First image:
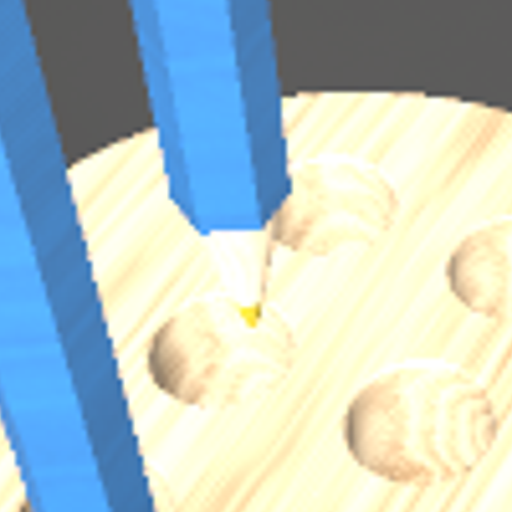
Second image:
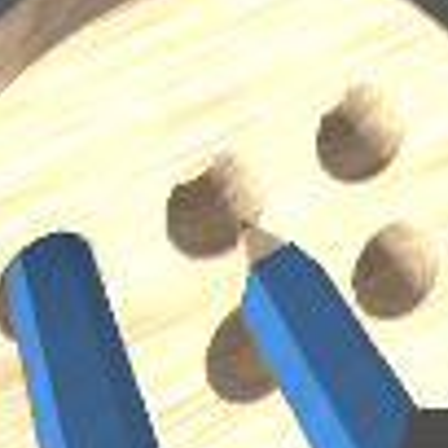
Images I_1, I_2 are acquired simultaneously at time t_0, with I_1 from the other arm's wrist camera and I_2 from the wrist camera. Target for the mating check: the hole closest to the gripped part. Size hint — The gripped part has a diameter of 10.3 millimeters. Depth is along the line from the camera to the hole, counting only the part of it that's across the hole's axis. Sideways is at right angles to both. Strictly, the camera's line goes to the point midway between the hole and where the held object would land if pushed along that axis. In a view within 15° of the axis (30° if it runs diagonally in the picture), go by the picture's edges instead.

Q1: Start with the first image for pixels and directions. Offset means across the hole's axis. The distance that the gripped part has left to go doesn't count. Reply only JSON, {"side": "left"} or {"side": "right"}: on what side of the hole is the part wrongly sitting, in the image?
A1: {"side": "right"}
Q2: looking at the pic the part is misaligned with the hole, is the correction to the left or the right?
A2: to the left
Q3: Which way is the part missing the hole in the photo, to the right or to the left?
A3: It's missing it to the right.
